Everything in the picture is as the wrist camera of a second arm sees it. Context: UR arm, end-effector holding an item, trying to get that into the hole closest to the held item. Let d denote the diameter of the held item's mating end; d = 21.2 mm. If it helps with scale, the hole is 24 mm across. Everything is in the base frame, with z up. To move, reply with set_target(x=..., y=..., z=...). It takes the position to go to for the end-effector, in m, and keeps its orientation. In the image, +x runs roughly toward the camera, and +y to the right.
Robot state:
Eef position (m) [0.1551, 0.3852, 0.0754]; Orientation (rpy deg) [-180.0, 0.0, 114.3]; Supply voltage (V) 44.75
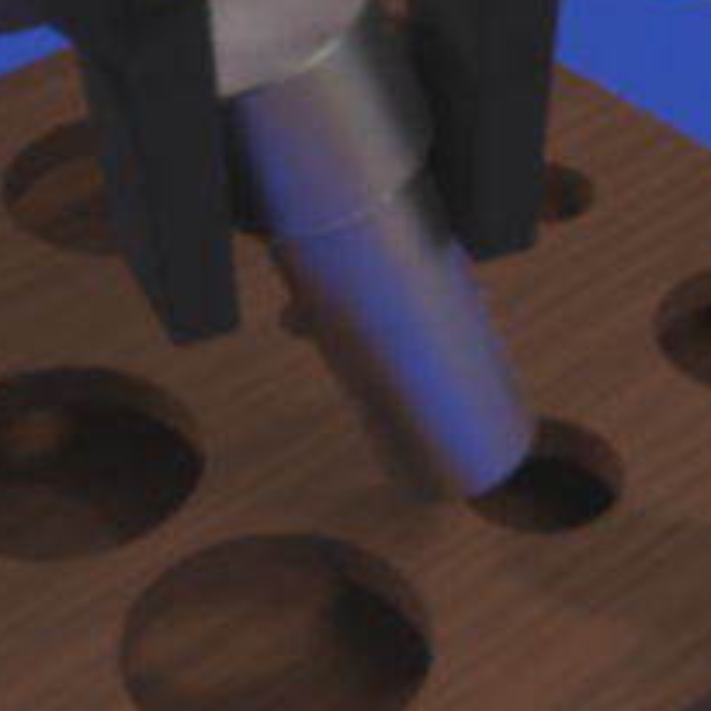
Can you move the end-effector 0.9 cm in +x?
set_target(x=0.1641, y=0.3852, z=0.0754)
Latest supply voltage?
44.75 V
